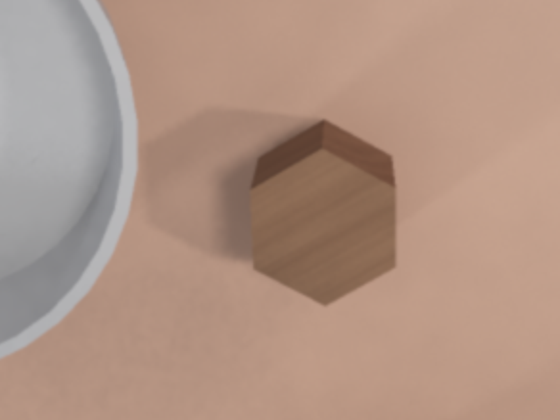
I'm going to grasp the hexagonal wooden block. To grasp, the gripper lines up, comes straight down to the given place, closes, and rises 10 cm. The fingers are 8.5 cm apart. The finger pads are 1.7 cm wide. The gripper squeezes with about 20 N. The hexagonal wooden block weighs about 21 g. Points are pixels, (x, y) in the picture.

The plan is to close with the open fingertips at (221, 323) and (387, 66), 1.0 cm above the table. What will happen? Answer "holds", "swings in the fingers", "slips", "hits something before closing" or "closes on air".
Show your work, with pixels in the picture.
Way in: clear.
The fingers overlap it by 2.0 cm from their tips.
Width at the pads: 3.7 cm
Once gripped, the pads press on it head-on.
Weight: about 21 g
Center of mass: (324, 210), 0.7 cm horizontally from the middle of where it's gripped
The pads can hold that.
Answer: holds
